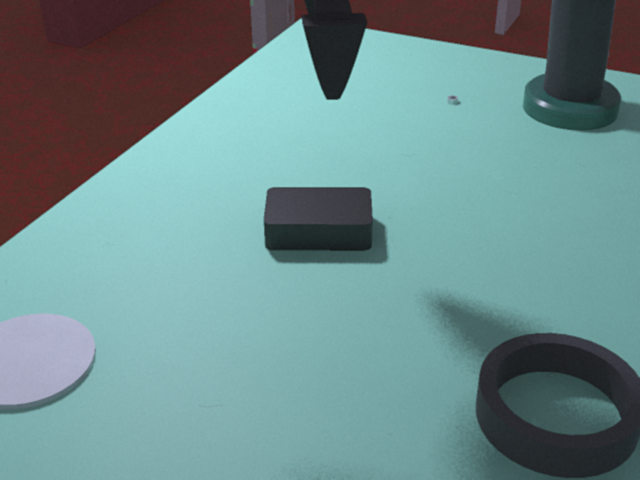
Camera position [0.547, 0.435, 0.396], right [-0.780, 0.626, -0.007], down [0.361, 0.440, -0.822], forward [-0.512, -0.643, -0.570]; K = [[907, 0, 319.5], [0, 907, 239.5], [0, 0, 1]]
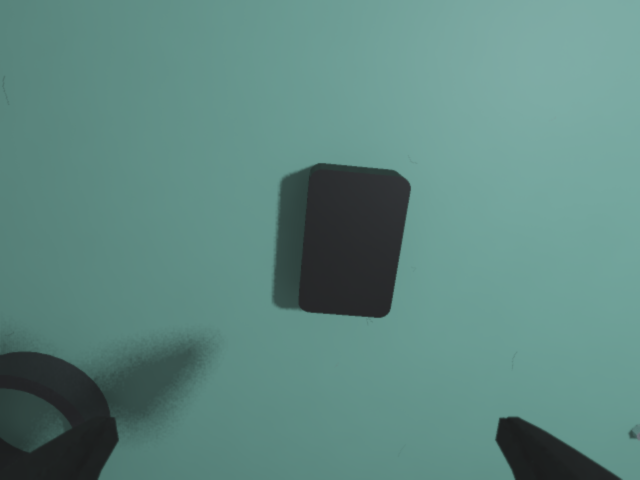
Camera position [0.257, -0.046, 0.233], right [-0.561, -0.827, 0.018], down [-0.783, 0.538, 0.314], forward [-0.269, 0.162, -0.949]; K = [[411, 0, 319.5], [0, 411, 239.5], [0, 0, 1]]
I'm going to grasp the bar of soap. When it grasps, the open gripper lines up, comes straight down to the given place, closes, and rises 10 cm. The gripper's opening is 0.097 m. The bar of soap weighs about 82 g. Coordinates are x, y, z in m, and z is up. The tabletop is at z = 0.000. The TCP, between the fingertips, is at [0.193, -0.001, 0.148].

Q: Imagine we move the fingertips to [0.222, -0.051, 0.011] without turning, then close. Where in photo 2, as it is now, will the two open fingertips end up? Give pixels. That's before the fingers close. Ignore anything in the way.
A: [266, 154] and [447, 157]

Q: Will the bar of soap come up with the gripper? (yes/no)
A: no

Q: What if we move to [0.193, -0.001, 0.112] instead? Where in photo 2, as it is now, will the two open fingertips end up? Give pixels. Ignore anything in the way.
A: [165, 348] and [452, 349]

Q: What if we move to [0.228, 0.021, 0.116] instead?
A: [34, 310] and [343, 311]

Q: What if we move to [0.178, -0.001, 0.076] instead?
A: [217, 325] and [441, 326]

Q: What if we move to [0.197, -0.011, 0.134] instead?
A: [155, 363] and [498, 364]

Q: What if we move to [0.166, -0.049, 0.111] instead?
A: [328, 333] and [610, 334]
